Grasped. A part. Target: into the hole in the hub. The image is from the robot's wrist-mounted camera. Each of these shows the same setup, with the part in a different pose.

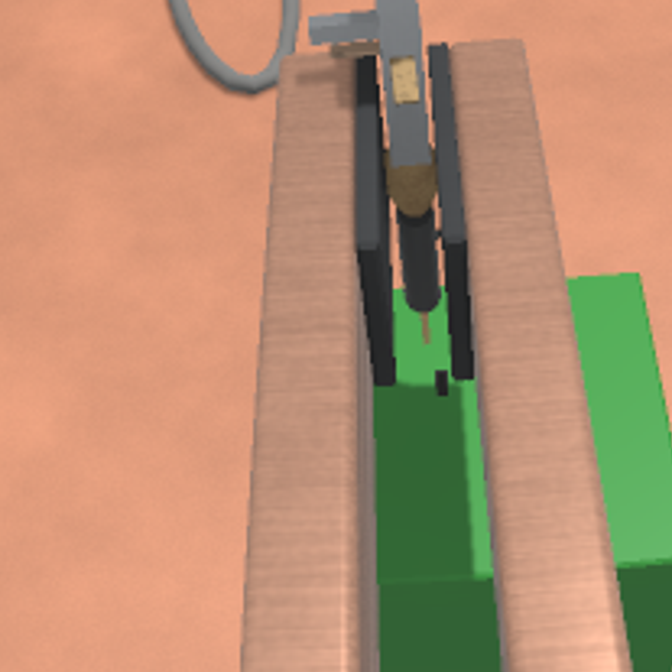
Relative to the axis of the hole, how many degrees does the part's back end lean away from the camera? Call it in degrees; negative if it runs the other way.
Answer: 2
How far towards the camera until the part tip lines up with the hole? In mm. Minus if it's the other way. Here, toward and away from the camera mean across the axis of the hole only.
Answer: 0.1
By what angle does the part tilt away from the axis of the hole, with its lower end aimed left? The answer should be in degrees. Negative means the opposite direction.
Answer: -1
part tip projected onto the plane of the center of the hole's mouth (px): (429, 383)

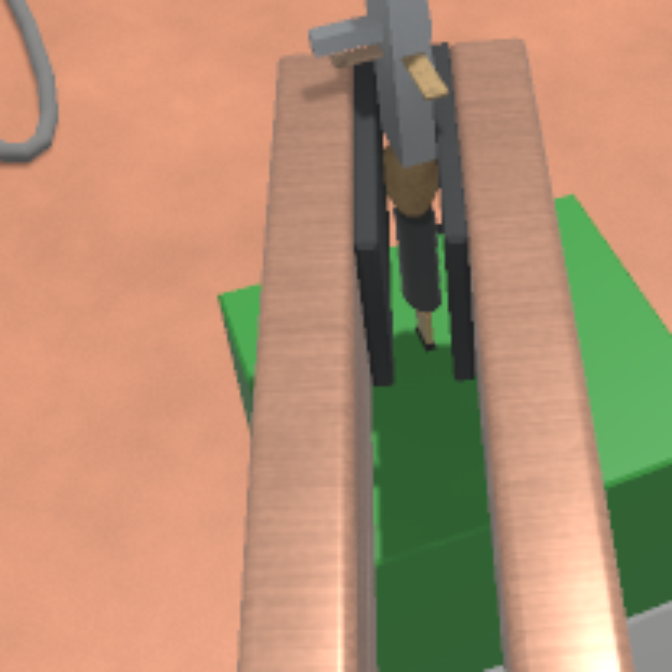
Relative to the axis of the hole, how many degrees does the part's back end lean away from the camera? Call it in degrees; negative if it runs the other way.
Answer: 0
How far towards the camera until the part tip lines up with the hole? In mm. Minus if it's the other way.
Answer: -0.1
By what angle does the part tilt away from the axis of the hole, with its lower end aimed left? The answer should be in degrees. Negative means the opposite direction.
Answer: 0
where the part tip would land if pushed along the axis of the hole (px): (425, 338)

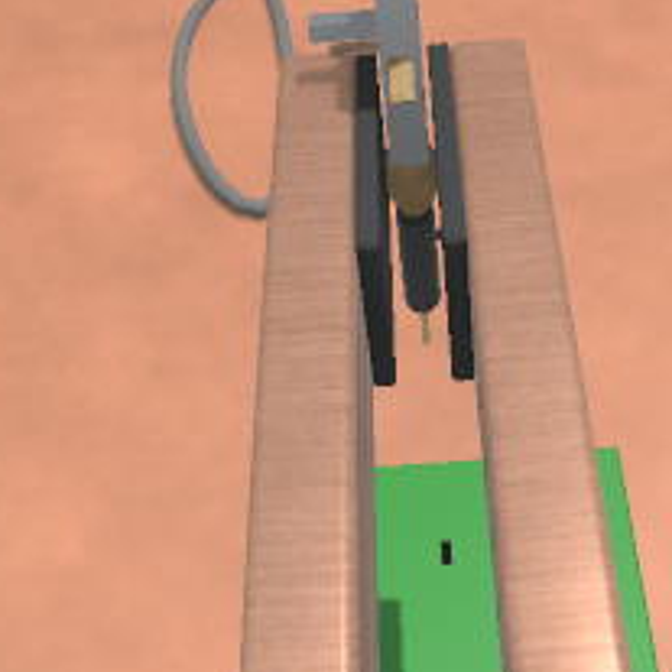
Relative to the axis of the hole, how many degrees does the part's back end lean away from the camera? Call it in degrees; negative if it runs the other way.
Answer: 0
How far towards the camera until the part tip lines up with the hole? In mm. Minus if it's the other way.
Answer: 0.0
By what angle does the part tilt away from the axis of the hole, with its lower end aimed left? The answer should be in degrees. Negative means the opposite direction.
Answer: 0
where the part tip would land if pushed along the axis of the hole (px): (446, 552)

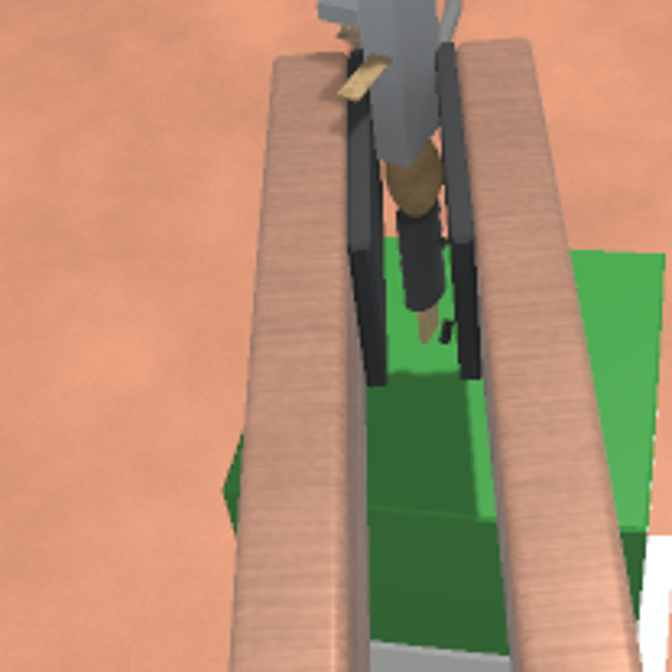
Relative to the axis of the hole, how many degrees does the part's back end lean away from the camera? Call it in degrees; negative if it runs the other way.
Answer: 0
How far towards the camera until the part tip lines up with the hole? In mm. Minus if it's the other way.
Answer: -8.1
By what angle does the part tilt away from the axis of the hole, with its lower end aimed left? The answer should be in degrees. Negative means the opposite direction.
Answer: 0
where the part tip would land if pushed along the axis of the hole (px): (433, 377)

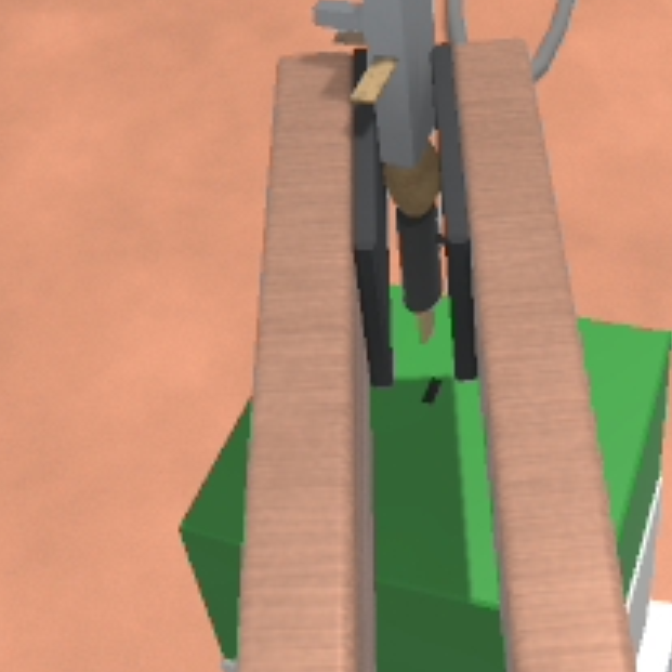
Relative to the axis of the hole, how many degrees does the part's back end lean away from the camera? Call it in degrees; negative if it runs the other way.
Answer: 0
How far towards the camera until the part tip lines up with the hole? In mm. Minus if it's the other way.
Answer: 0.0
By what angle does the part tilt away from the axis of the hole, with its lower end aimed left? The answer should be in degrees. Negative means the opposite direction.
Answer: 0
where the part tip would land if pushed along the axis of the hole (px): (432, 390)
